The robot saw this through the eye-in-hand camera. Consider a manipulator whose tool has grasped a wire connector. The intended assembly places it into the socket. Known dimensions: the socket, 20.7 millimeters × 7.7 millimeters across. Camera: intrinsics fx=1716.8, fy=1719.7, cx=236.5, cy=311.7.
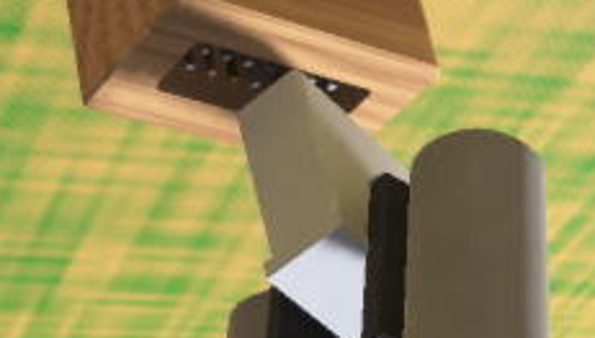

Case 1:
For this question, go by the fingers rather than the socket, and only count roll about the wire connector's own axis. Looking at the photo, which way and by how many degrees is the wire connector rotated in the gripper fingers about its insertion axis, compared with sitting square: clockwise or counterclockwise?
clockwise, 17°
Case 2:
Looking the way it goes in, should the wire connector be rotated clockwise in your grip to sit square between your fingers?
No
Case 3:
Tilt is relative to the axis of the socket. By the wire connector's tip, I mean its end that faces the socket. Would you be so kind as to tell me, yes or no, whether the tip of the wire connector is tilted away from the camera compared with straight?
Yes
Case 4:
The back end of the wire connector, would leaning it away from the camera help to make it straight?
Yes
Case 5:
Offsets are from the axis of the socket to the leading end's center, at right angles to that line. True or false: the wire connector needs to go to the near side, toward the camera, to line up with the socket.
True
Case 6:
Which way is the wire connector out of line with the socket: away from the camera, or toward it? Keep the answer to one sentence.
It is out of line away from the camera.
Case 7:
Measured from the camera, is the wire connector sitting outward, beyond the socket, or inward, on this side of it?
Outward
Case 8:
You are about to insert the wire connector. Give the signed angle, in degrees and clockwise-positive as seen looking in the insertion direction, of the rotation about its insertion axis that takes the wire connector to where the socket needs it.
-18°
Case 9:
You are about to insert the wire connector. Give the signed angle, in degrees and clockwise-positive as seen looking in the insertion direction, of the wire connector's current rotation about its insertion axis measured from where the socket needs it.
+18°
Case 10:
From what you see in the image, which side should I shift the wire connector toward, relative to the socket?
The left
